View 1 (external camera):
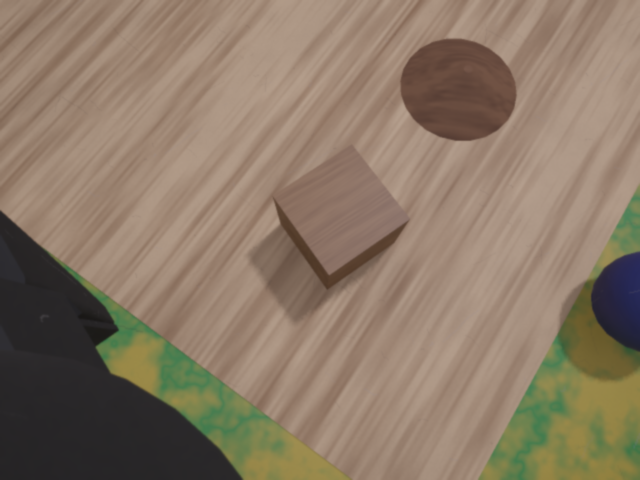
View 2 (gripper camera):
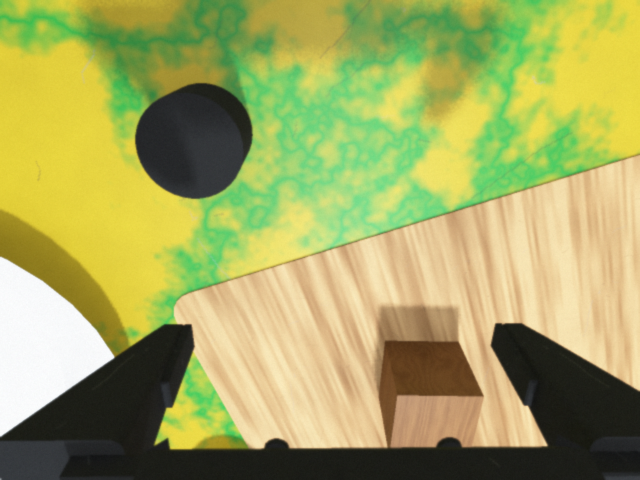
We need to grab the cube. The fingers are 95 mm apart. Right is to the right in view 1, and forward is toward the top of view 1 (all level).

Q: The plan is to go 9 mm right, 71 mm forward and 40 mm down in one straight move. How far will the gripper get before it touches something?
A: All the way
